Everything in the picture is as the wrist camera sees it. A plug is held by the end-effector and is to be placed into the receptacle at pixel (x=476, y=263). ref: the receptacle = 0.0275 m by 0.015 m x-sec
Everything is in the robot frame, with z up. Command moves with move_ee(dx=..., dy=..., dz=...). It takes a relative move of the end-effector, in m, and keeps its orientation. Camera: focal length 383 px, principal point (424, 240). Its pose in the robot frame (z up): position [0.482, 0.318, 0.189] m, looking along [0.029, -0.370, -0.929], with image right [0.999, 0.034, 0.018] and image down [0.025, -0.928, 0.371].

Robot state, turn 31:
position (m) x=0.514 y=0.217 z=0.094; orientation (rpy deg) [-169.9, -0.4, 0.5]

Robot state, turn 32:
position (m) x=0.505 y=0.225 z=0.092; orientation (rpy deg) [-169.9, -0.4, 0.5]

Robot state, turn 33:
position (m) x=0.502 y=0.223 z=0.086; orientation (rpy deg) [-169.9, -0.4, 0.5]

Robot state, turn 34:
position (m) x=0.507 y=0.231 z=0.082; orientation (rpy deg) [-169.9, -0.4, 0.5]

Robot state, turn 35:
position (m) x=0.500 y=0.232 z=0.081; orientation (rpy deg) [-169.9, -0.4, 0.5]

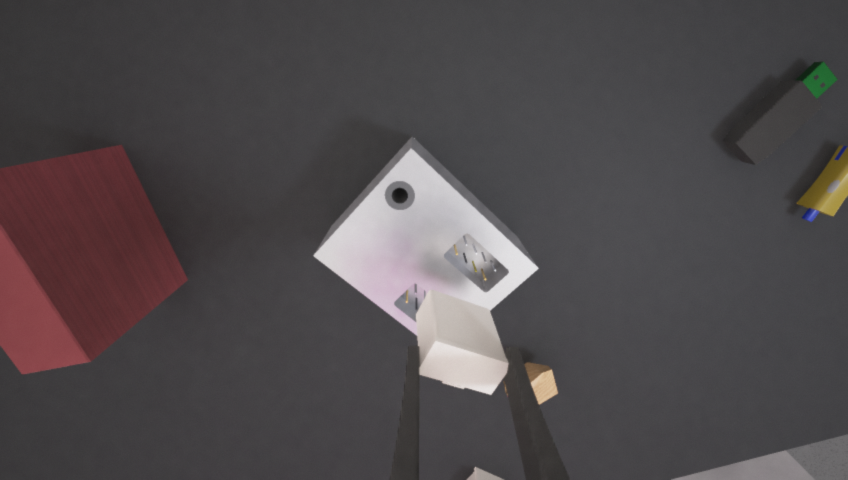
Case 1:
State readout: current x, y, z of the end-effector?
x=0.500 y=0.232 z=0.081

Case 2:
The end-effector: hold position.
move_ee(dx=0.000, dy=0.000, dz=0.000)

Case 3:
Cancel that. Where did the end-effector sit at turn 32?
x=0.505 y=0.225 z=0.092
